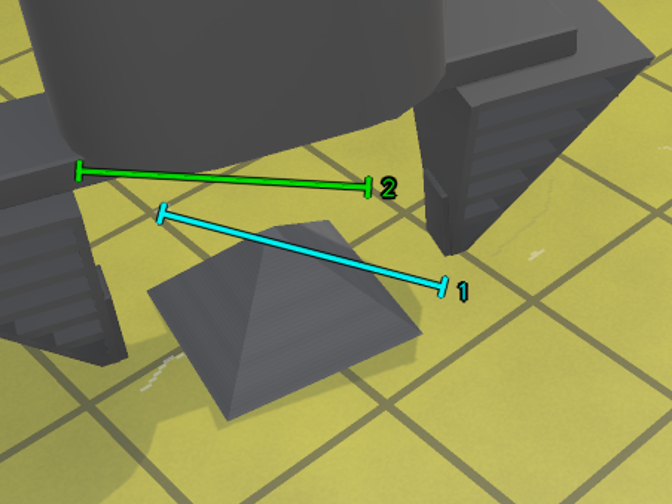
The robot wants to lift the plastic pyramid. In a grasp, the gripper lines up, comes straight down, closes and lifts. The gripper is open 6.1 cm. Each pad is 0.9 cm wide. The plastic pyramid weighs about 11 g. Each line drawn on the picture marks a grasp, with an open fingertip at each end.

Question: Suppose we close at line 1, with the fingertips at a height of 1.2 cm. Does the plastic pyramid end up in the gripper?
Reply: No
